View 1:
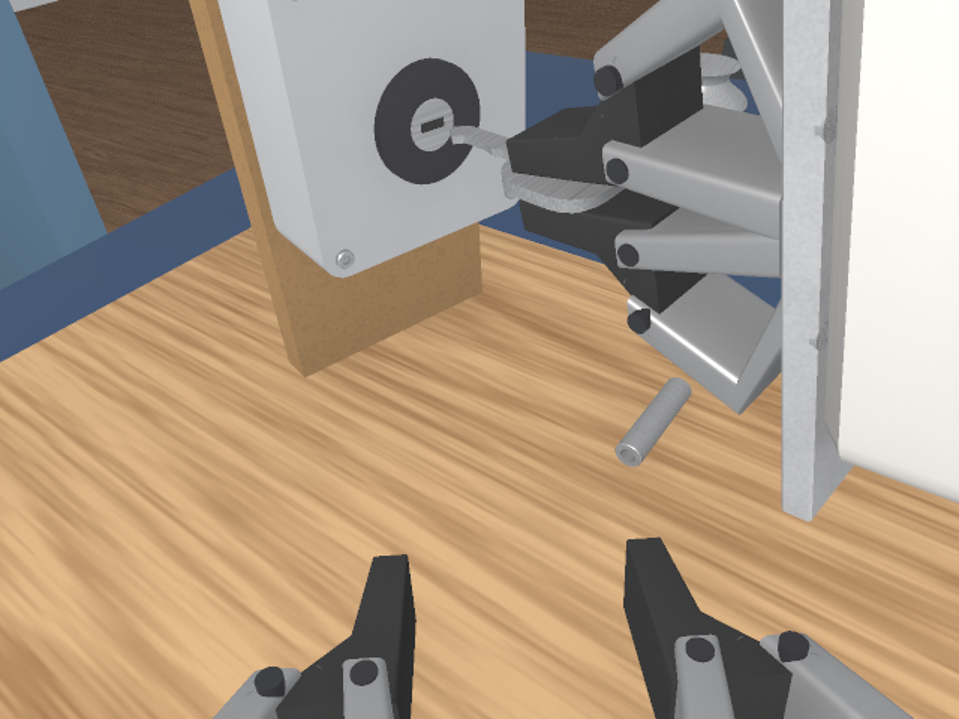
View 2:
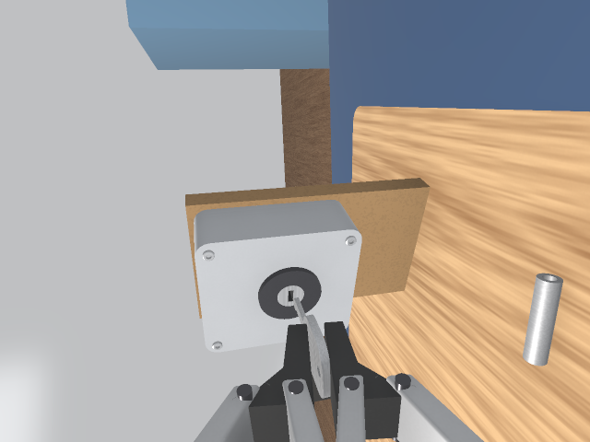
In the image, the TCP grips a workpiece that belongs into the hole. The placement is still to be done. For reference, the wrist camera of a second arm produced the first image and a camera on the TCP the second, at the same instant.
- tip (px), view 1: (452, 131)
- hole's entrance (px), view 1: (432, 125)
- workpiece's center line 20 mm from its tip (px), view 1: (517, 153)
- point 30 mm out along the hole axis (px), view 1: (515, 164)
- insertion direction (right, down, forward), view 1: [-0.62, -0.48, 0.62]
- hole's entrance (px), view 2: (290, 296)
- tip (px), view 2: (295, 299)
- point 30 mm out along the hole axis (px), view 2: (307, 349)
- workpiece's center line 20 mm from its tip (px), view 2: (306, 329)
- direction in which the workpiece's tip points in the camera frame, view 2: [-0.22, -0.40, 0.89]
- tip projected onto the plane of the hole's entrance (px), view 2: (292, 292)
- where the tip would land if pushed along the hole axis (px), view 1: (440, 126)

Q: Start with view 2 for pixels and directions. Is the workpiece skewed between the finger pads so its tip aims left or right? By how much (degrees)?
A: 11° left

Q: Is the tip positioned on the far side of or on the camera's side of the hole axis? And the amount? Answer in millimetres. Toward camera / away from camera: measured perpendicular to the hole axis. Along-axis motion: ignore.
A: 1.9 mm to the camera's side

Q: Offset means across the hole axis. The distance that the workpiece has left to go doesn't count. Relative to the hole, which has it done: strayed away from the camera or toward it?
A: toward

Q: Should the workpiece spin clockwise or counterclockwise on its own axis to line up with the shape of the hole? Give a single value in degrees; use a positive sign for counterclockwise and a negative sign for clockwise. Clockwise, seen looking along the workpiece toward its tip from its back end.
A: -5

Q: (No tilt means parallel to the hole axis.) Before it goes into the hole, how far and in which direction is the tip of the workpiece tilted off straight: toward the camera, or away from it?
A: 8° away from the camera

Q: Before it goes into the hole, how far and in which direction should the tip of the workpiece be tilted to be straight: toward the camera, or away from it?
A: 8° toward the camera

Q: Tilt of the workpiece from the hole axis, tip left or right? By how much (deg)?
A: 2° left

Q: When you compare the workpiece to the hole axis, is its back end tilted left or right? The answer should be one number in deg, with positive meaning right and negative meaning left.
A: 2
